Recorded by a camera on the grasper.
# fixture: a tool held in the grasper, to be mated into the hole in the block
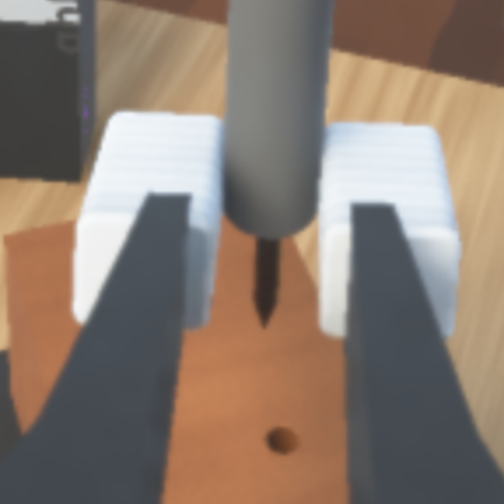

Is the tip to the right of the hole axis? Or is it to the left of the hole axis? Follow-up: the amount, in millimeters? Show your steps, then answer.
Tip at [264, 327], hole at [282, 439]
Gap along the axis ≈ 13.4 mm
Pushed straight in, it lands at [259, 423]
Its miss has a component of 24.7 px to the left
Scale that way ≈ 10.12 px/mm
Offset = 24.7 / 10.12 = 2.4 mm
Answer: 2.4 mm left
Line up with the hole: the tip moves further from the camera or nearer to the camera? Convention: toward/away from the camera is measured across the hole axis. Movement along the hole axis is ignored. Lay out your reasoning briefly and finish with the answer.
Tip at [264, 327], hole at [282, 439]
Gap along the axis ≈ 13.4 mm
Pushed straight in, it lands at [259, 423]
Its miss has a component of 14.6 px further from the camera
Scale that way ≈ 8.32 px/mm
Offset = 14.6 / 8.32 = 1.8 mm
Answer: nearer
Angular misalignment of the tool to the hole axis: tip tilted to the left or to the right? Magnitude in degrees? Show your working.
Tip at [264, 327]
30 mm back along its center line: [277, 83]
If it were straight, that would be at [276, 82]
The difference has a component of 0.6 px to the right
At about 11.43 px/mm, that's 0.6 / 11.43 = 0.1 mm
Its tail end leans asin(0.1 / 30) = 0° that way
Answer: 0°
